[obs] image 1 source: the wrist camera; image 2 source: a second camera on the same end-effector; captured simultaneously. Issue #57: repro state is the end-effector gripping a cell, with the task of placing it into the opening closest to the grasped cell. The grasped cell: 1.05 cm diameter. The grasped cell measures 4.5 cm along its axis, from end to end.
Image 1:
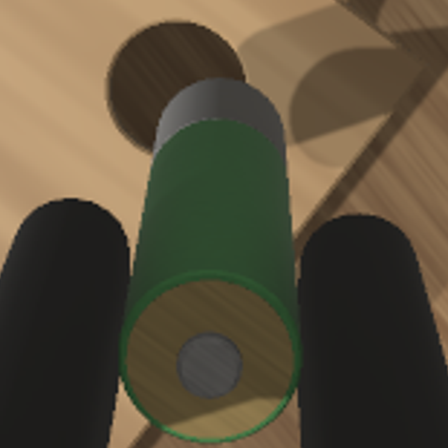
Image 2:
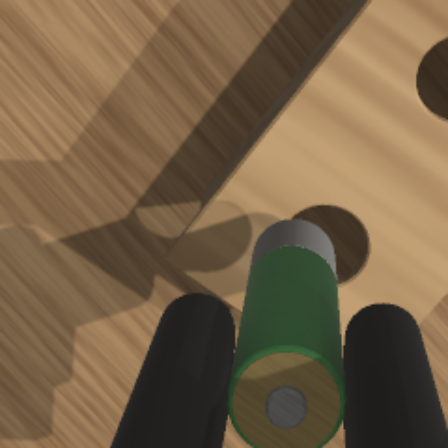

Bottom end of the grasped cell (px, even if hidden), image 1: (220, 138)
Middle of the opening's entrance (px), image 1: (177, 89)
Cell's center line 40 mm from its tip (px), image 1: (211, 332)
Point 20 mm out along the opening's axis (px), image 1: (167, 122)
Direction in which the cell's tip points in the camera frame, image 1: [0.03, -0.16, 0.99]
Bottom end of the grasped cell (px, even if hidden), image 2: (293, 258)
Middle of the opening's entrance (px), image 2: (323, 247)
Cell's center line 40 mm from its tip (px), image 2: (287, 385)
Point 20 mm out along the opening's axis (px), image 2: (325, 315)
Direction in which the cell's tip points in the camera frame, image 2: [0.03, -0.16, 0.99]
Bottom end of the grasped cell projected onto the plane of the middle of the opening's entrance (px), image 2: (294, 228)
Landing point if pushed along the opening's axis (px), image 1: (222, 121)
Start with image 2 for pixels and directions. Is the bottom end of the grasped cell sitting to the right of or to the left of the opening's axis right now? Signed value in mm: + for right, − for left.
-3.9
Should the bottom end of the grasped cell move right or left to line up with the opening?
Right
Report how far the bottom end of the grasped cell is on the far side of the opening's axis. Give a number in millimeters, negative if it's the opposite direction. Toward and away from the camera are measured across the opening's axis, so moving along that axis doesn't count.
-2.8
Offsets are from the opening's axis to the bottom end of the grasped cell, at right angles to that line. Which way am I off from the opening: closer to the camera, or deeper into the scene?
Closer to the camera.
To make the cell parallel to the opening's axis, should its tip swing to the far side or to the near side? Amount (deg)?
Near side, 8°
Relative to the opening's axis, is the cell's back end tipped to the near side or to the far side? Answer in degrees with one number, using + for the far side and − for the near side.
-8
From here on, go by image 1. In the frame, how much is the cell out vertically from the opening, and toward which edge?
2.8 mm, toward the bottom edge
